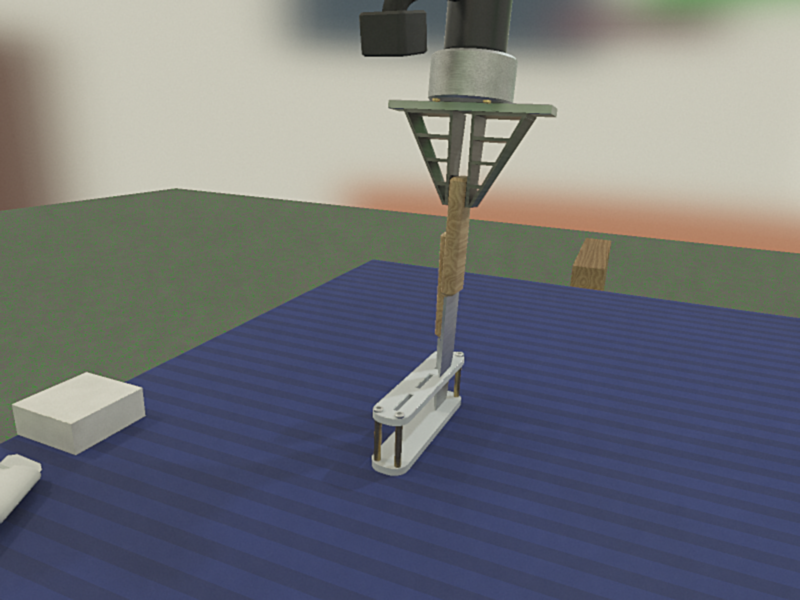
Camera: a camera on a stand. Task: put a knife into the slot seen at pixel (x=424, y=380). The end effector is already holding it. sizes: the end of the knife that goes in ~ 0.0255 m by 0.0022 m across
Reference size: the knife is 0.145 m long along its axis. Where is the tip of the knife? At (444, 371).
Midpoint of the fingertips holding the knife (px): (459, 206)
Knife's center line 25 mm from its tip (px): (447, 341)
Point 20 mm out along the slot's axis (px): (426, 356)
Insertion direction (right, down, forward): [-0.04, 0.95, 0.30]
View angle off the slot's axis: 64°
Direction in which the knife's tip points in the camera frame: [-0.06, 0.95, 0.31]
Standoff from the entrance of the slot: 6.3 mm
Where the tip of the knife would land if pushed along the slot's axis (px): (444, 379)
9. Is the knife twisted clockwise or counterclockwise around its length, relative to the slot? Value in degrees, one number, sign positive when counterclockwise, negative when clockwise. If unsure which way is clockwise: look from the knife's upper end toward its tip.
0
